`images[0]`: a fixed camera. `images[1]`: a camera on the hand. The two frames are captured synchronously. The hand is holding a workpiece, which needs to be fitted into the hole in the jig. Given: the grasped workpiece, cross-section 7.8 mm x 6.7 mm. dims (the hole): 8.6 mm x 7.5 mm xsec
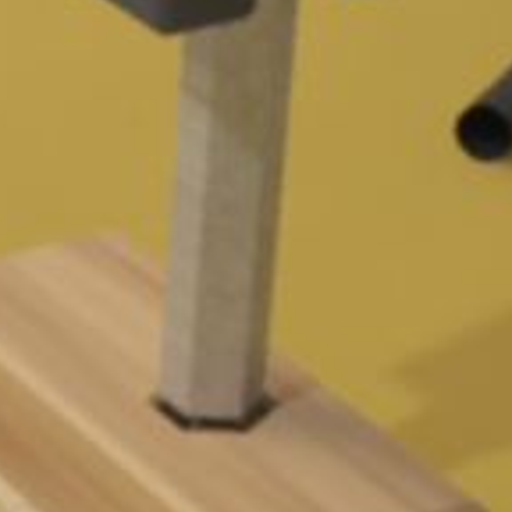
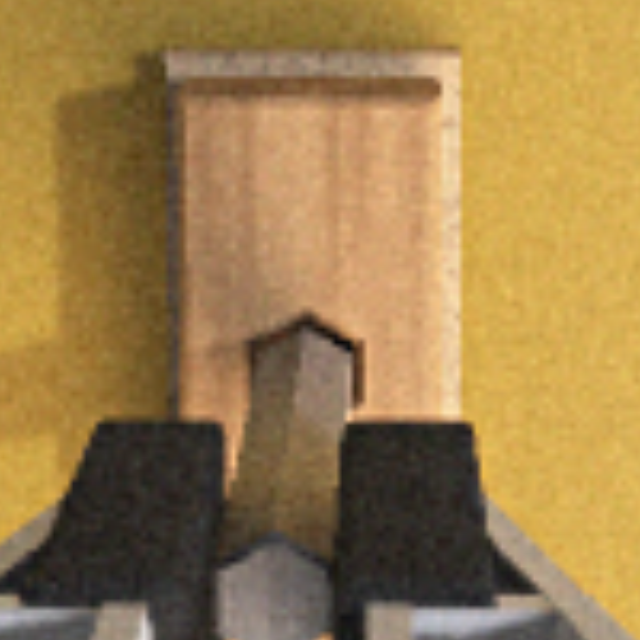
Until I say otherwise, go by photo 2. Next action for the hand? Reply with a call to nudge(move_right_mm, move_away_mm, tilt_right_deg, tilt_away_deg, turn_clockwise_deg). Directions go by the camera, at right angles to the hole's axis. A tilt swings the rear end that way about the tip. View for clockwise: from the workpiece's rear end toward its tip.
nudge(-0.1, -0.3, 0, 0, 0)
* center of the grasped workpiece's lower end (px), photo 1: (210, 399)
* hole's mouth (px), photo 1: (213, 402)
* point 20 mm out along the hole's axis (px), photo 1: (232, 155)
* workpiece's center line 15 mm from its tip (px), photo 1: (225, 215)
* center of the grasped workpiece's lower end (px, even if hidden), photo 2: (306, 377)
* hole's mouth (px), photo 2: (305, 373)
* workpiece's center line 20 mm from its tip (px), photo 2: (294, 460)
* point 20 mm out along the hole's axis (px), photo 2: (294, 456)
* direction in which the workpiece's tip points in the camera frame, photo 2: [0.00, -0.14, 0.99]
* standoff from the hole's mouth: 0.2 mm
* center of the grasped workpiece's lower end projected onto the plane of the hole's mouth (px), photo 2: (306, 376)
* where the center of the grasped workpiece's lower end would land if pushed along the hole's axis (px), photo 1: (210, 401)
